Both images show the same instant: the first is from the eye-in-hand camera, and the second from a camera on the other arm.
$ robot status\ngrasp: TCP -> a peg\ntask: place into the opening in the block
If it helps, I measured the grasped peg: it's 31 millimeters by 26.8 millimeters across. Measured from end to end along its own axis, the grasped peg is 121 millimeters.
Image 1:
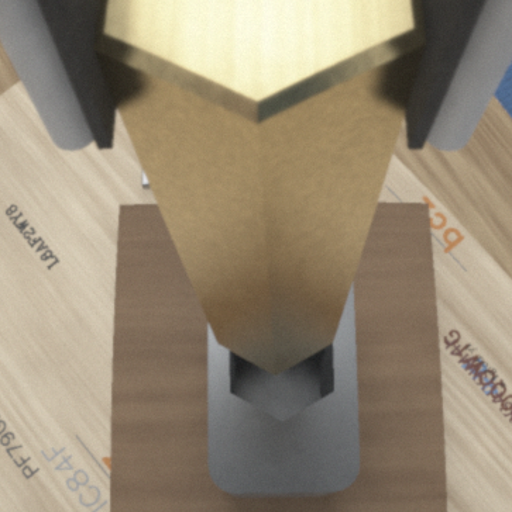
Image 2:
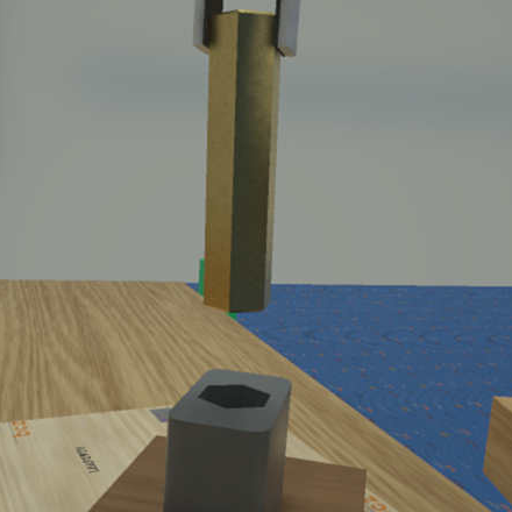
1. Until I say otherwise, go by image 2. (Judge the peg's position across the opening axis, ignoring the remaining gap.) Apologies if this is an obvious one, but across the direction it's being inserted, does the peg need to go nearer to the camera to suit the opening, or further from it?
nearer

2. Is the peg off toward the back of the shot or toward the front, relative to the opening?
Toward the back

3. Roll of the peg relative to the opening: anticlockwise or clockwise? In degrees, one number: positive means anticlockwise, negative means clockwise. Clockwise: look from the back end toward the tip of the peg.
-1

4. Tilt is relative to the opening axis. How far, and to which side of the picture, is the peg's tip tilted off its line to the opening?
2° to the right

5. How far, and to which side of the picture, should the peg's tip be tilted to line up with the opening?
2° to the left

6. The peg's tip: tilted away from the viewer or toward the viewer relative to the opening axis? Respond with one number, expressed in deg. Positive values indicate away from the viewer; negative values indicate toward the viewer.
+1

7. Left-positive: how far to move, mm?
-1.7 mm
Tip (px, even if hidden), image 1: (275, 311)
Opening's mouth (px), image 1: (281, 362)
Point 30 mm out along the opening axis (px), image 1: (285, 337)
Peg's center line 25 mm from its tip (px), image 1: (273, 281)
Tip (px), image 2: (237, 306)
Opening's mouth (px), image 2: (234, 395)
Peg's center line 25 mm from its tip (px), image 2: (239, 250)
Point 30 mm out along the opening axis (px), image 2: (239, 330)
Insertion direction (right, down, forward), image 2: [-0.06, 0.98, 0.16]
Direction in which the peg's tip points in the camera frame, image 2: [-0.03, 0.98, 0.18]
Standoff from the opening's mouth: 39.7 mm
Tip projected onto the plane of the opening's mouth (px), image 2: (231, 392)
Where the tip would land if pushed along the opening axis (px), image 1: (272, 348)

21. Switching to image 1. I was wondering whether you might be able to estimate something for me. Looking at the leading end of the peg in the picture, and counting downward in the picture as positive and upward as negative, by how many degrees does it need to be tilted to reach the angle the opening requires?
+2°
